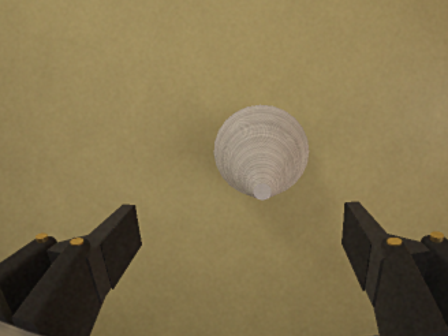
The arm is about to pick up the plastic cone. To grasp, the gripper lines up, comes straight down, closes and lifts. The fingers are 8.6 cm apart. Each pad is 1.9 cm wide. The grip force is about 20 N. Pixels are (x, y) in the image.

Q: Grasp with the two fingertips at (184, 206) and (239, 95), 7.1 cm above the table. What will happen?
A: The fingers miss it, and close on air.
